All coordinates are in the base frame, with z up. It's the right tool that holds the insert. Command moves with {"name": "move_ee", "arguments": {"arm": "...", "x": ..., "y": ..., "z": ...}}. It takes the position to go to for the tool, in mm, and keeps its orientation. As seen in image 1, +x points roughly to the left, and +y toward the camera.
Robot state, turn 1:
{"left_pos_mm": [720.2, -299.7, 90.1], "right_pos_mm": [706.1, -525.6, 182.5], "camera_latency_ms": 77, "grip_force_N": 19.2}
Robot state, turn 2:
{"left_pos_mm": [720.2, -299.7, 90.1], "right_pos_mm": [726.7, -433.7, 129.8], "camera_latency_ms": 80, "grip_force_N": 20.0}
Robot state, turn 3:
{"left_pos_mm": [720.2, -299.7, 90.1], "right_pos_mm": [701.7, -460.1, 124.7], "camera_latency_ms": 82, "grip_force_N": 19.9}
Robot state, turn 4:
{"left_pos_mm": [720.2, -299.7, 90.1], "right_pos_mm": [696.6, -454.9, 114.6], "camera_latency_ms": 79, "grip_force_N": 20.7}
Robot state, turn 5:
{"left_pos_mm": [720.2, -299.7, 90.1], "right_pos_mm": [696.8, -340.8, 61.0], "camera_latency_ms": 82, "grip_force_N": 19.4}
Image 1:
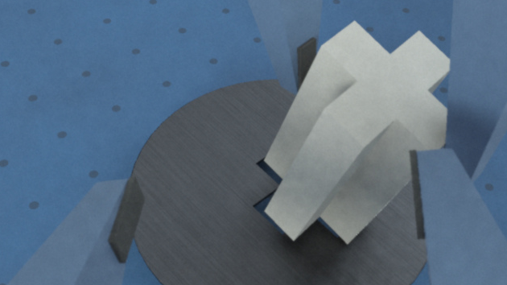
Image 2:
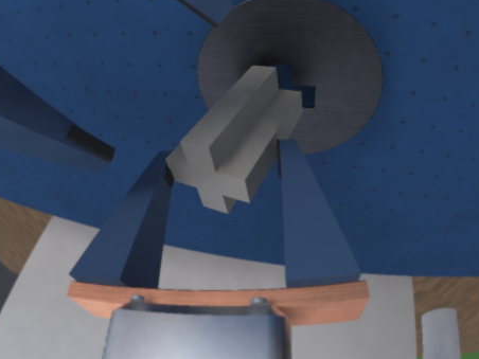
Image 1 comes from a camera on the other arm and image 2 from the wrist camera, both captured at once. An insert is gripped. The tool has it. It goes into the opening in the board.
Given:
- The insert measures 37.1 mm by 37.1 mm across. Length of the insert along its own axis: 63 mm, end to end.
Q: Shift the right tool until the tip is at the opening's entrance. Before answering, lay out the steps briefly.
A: Now at [696.8, -340.8, 61.0]
Move by [2.4, -5.4, -6.7]
x: 696.8 + 2.4 = 699.2
y: -340.8 - 5.4 = -346.2
z: 61.0 - 6.7 = 54.3
Answer: {"name": "move_ee", "arguments": {"arm": "right", "x": 699.2, "y": -346.2, "z": 54.3}}
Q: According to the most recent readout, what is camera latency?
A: 82 ms
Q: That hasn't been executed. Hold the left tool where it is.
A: {"name": "move_ee", "arguments": {"arm": "left", "x": 720.2, "y": -299.7, "z": 90.1}}
